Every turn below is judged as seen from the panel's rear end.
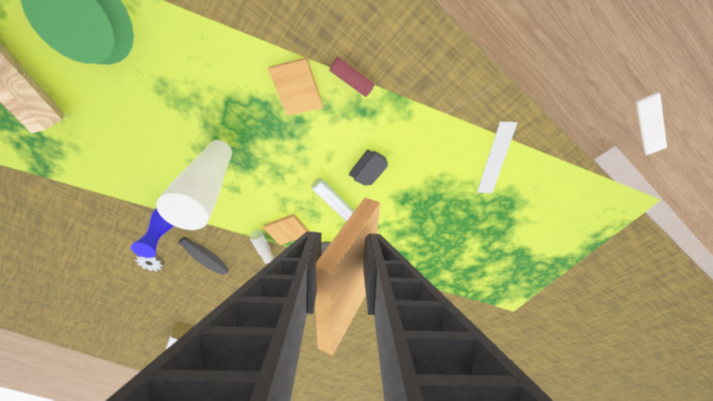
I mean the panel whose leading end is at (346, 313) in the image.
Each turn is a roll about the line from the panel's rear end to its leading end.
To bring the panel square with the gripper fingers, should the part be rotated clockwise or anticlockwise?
anticlockwise
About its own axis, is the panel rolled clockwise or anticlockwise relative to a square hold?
clockwise
